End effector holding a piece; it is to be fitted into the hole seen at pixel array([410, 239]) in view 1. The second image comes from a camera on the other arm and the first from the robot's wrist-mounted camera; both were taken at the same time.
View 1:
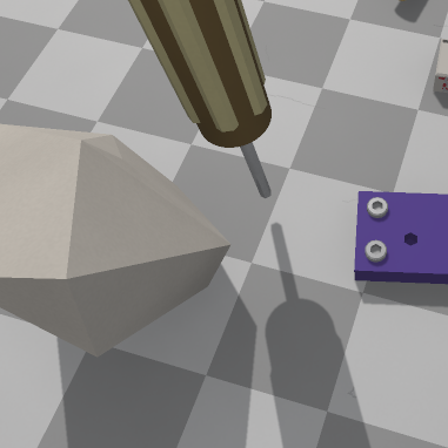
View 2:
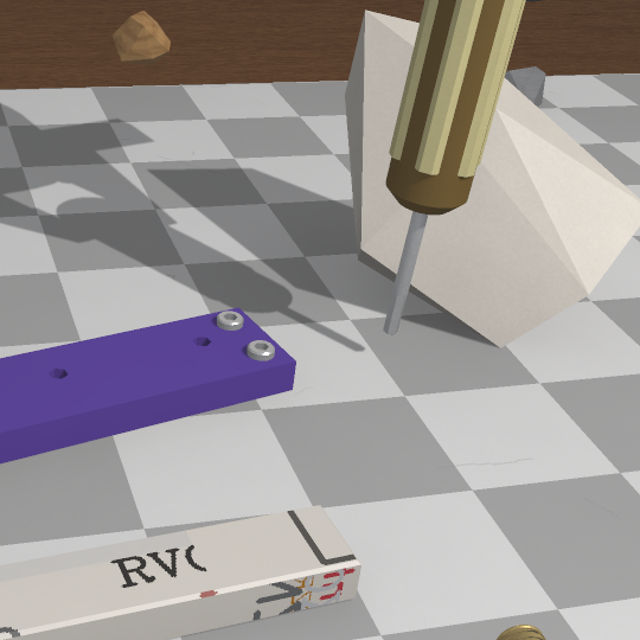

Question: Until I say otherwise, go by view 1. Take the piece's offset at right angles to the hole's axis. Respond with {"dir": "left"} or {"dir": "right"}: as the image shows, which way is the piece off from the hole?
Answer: {"dir": "left"}
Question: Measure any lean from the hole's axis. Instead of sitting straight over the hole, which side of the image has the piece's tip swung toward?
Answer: Right
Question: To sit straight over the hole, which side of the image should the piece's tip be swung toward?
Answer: Left
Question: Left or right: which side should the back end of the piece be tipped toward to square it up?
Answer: Right
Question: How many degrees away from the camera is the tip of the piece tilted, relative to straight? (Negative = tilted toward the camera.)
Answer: -2°
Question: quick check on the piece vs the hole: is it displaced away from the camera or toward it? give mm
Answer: away from the camera, 17.7 mm
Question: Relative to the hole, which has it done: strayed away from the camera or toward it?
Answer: away
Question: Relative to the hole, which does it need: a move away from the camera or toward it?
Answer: toward
